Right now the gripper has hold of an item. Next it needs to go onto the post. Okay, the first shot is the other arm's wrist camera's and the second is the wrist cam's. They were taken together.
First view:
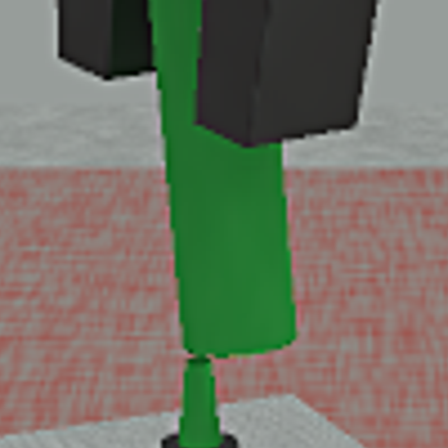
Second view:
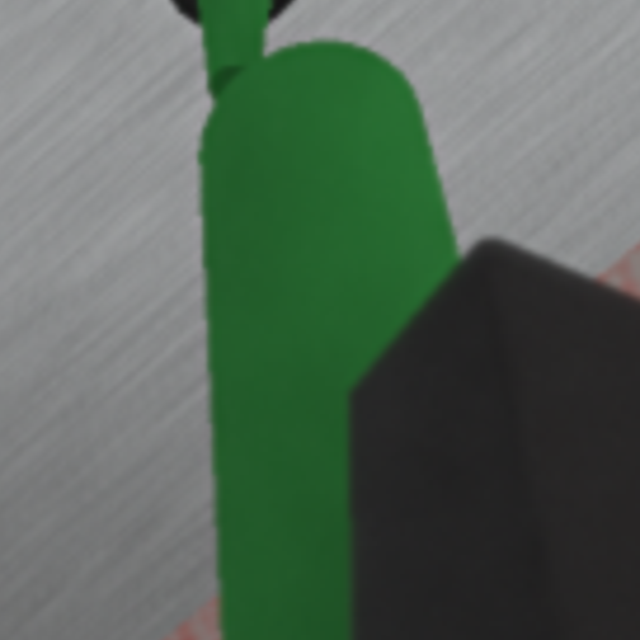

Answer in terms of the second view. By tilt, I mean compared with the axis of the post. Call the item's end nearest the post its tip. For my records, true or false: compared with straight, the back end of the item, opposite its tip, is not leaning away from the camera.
True

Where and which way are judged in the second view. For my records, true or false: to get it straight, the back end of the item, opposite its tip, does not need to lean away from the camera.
False

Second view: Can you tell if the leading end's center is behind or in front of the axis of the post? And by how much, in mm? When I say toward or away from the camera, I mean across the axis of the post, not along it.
3.2 mm behind

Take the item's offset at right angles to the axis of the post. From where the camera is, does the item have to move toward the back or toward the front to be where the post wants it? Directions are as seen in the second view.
front

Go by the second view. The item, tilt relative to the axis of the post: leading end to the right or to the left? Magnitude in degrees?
3° left
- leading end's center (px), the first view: (240, 344)
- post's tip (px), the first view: (198, 360)
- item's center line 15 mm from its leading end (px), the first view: (227, 202)
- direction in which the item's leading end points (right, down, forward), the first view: [0.09, 0.95, 0.28]
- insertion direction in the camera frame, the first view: [0.01, 0.93, 0.37]
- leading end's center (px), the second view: (312, 142)
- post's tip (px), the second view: (234, 86)
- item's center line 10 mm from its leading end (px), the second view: (334, 286)
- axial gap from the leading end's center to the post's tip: 0.9 mm
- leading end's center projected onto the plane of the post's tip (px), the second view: (311, 130)
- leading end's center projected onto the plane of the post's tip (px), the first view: (240, 352)
